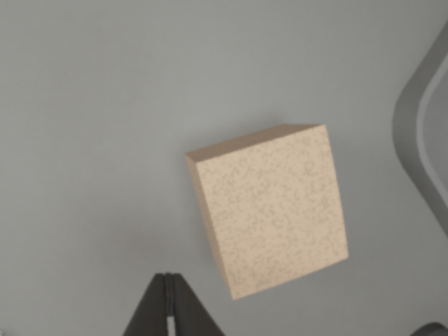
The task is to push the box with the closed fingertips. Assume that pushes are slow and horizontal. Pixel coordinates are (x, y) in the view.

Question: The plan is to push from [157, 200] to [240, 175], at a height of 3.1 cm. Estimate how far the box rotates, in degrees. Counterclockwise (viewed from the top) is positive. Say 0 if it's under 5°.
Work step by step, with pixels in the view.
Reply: In the view, it goes mostly right.
The center of mass is at [263, 202].
The push's line passes above the center of mass.
Pushing right, above the center of mass, turns it clockwise.
Answer: -25
